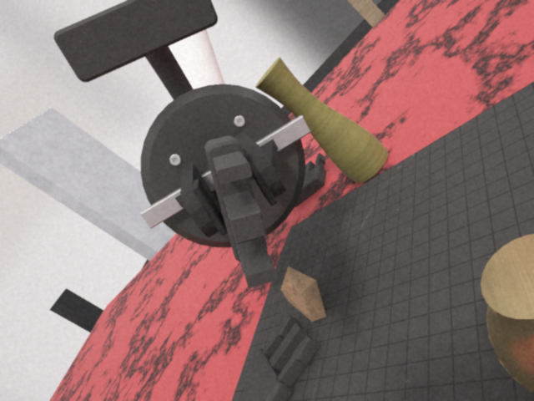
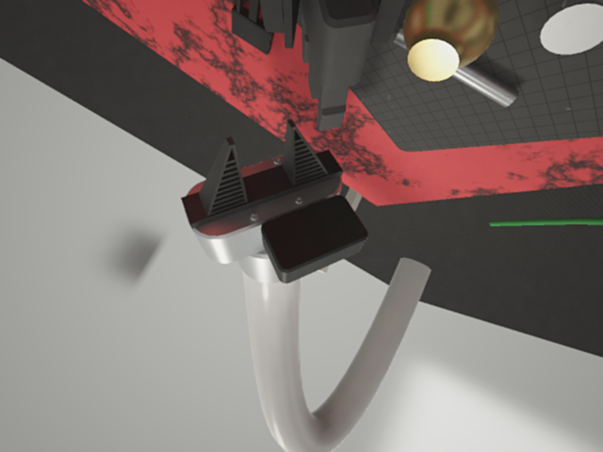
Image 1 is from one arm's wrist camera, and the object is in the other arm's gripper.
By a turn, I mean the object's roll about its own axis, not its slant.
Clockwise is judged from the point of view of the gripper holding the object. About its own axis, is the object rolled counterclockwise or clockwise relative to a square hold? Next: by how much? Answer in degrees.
Counterclockwise, 17°
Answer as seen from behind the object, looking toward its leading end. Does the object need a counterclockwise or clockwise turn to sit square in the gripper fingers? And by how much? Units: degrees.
Clockwise, 17°
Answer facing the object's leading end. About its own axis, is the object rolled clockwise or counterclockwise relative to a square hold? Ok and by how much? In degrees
Clockwise, 17°
